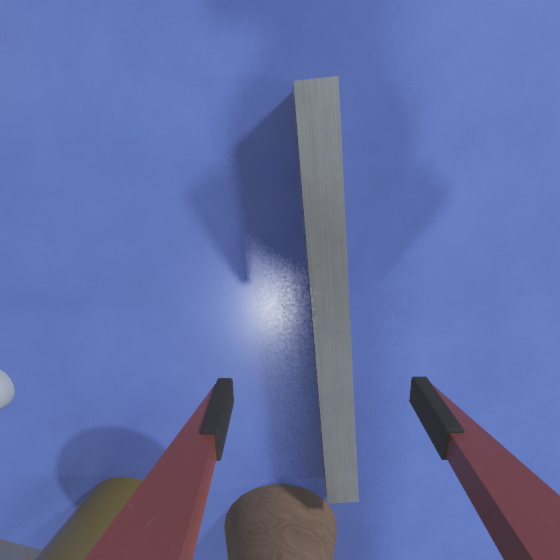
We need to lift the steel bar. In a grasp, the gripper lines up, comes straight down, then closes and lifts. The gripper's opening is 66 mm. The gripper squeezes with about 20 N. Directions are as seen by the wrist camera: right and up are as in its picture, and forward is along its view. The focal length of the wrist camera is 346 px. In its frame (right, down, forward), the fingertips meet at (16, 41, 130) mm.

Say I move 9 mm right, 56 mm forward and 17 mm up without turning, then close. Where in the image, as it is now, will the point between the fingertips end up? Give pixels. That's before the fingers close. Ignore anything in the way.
(326, 324)

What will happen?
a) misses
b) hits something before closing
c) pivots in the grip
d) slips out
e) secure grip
e
